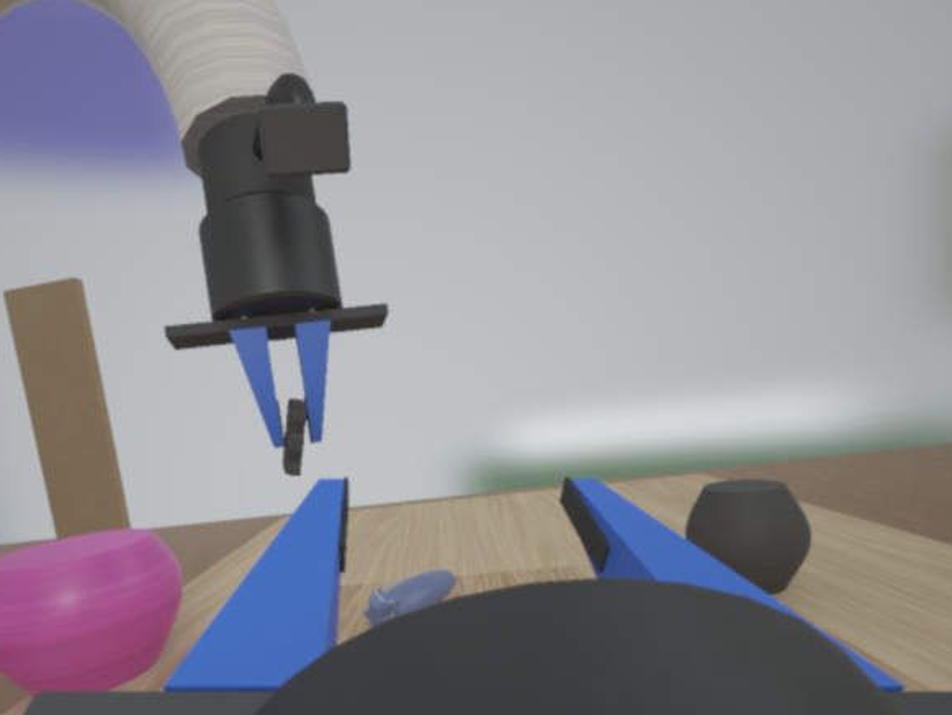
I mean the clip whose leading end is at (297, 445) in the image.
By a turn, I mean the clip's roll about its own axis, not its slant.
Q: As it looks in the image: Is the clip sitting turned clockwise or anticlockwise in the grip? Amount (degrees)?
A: Clockwise, 14 degrees
